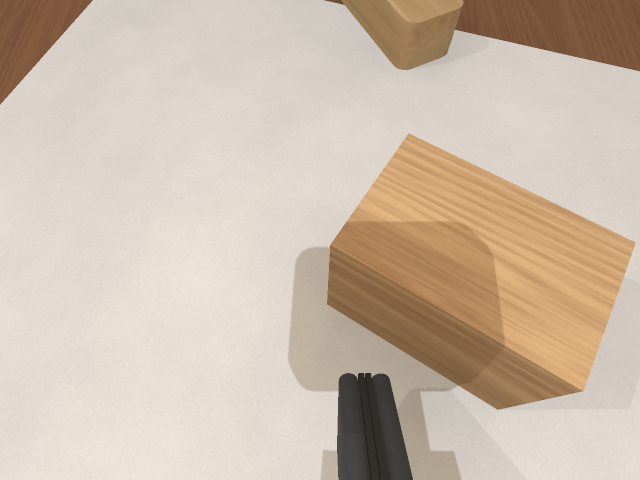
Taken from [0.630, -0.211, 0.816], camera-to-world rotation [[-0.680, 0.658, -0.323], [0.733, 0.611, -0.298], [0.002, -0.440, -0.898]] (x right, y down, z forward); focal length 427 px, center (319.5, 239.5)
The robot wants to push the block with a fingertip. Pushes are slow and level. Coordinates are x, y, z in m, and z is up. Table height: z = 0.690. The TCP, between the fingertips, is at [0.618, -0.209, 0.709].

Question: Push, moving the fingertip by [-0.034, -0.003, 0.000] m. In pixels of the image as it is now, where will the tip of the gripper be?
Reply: [437, 302]

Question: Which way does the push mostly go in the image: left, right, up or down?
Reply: up

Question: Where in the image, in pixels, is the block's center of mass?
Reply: [455, 278]

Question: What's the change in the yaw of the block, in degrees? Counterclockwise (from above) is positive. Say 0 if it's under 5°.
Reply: 0
